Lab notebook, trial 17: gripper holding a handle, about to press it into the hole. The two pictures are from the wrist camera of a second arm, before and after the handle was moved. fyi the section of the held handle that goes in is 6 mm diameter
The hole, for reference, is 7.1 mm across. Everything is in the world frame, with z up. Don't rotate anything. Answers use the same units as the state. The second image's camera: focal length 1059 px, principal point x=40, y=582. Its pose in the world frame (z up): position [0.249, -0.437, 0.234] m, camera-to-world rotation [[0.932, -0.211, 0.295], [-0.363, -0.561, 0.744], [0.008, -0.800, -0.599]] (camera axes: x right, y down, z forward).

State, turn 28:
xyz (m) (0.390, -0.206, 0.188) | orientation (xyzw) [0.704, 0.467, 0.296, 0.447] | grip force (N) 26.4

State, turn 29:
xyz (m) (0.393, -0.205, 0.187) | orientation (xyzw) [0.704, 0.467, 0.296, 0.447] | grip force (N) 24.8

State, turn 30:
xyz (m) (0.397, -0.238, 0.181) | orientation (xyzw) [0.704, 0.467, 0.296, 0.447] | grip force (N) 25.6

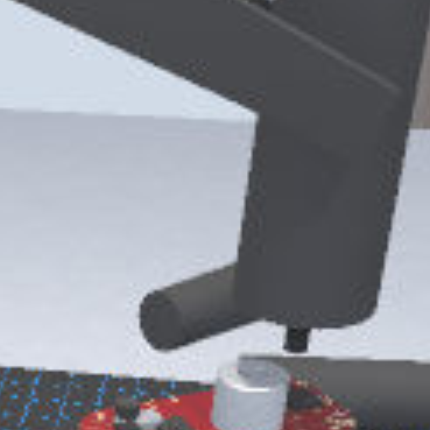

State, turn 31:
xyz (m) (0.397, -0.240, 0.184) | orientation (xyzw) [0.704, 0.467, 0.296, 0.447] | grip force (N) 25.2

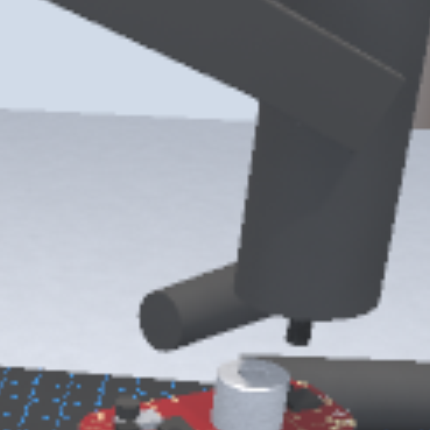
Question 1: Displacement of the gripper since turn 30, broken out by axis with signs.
(0.000, -0.002, 0.003)
